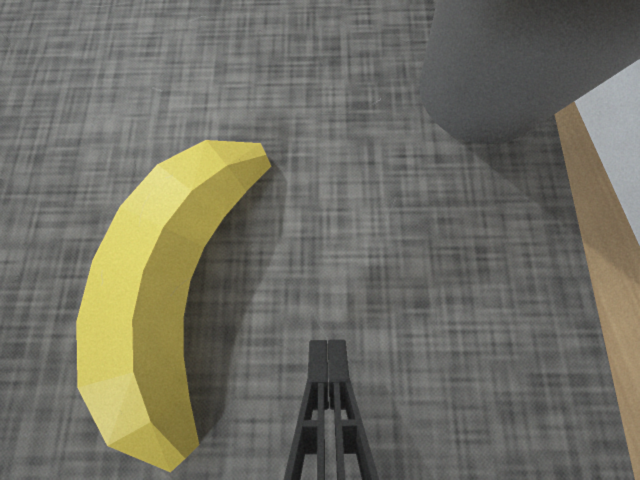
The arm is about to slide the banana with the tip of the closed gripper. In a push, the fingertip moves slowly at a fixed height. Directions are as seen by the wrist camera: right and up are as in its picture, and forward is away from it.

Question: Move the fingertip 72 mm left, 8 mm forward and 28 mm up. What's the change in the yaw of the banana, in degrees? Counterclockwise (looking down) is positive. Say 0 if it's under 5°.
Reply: -23
